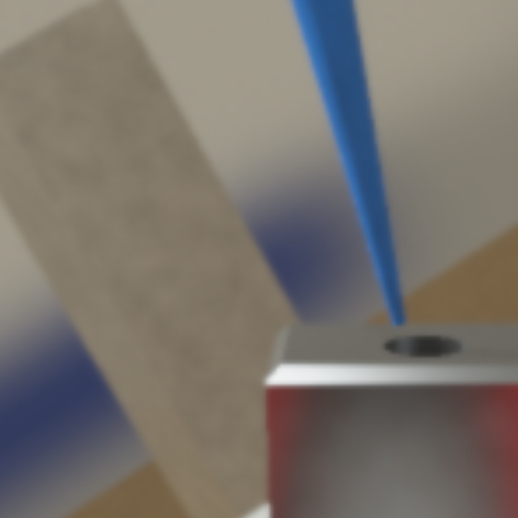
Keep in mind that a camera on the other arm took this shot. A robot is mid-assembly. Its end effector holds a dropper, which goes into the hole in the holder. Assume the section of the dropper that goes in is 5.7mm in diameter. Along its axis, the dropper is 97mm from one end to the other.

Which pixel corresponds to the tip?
(399, 324)
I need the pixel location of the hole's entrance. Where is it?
(424, 346)
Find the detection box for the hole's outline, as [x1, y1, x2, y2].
[383, 335, 464, 356]
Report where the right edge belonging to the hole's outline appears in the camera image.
(464, 346)
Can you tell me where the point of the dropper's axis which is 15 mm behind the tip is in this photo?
(359, 153)
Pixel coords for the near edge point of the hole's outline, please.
(424, 356)
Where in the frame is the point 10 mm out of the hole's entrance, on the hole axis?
(425, 232)
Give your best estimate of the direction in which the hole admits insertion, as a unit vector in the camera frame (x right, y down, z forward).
[0.00, 0.96, 0.29]
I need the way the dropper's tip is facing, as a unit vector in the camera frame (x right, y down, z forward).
[0.23, 0.95, 0.20]
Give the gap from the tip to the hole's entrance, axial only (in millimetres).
2.1 mm
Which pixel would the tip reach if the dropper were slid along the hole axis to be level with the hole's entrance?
(399, 347)
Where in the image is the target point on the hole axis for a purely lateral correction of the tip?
(424, 322)
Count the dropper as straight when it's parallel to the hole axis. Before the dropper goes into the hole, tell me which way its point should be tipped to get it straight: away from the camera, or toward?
Away
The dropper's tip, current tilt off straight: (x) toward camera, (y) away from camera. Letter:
x
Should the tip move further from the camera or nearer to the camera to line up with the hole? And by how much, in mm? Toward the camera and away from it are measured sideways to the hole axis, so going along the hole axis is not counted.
further, 0.6 mm
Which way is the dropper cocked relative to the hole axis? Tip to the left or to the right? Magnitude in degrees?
right, 13°
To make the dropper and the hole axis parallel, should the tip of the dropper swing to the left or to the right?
left
